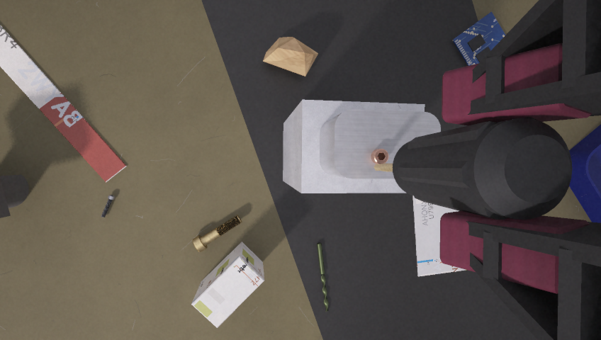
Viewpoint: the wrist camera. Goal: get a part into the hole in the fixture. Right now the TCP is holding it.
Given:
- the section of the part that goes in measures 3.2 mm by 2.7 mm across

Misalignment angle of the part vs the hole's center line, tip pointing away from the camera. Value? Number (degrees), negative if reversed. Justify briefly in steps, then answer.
Tip at [377, 167]
50 mm back along its center line: [430, 167]
If it were straight, that would be at [447, 170]
The difference has a component of 16.9 px nearer to the camera
At about 3.47 px/mm, that's 16.9 / 3.47 = 4.9 mm
Its tail end leans asin(4.9 / 50) = 6° that way, so its tip points further from the camera
Final answer: 6

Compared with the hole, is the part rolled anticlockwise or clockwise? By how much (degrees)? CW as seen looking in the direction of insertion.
Unclear from this view: probably between 11 degrees clockwise and 22 degrees anticlockwise. I'd look again from closer, or from another side.

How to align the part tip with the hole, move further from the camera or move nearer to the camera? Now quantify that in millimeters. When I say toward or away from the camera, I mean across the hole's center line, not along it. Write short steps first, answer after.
Tip at [377, 167], hole at [381, 156]
Gap along the axis ≈ 1.2 mm
Pushed straight in, it lands at [376, 167]
Its miss has a component of 5.3 px nearer to the camera
Scale that way ≈ 2.25 px/mm
Offset = 5.3 / 2.25 = 2.4 mm
Final answer: 2.4 mm further

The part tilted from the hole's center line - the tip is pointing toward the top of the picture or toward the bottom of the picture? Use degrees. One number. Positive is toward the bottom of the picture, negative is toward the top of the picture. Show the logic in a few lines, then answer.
Tip at [377, 167]
50 mm back along its center line: [430, 167]
If it were straight, that would be at [447, 170]
The difference has a component of 2.9 px toward the top of the picture
At about 3.73 px/mm, that's 2.9 / 3.73 = 0.8 mm
Its tail end leans asin(0.8 / 50) = 1° that way, so its tip points toward the bottom of the picture
Final answer: 1
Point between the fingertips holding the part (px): [460, 167]
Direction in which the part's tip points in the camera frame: [-0.05, -0.01, 1.00]
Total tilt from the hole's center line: 6 degrees
